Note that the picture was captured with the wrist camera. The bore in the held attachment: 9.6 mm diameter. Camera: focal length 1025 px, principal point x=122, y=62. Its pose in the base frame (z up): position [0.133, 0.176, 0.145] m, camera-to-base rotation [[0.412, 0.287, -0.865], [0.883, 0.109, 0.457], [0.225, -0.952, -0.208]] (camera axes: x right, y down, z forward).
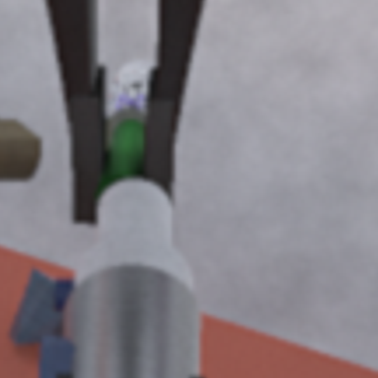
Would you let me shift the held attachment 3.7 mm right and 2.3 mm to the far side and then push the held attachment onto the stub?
Not yet. That move goes the wrong way. Swing the held attachment's back end 5.1 degrees left and 10.0 degrees to the near side, pivoting on its leading end. Shift the held attachment 3.7 mm left and 2.3 mm to the far side. Then guide it straight on.
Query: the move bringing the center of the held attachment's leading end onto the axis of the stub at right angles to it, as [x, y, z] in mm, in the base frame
[-1.9, -3.1, -2.5]
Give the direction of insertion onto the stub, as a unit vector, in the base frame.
[-0.87, 0.48, 0.09]
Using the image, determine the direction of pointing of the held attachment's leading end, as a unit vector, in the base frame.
[-0.89, 0.38, 0.26]
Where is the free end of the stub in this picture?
x=118, y=197
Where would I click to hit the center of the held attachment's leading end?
x=134, y=209
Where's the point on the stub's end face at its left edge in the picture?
x=96, y=192
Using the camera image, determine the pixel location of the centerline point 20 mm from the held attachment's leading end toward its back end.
x=133, y=273
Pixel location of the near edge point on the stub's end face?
x=122, y=176
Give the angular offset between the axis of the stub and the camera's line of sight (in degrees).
24.5
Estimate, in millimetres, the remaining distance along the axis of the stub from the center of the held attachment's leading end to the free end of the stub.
9.4 mm
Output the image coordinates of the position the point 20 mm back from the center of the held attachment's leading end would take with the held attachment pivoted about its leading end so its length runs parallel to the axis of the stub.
x=126, y=256
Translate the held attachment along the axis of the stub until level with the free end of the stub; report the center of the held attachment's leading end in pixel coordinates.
x=138, y=190
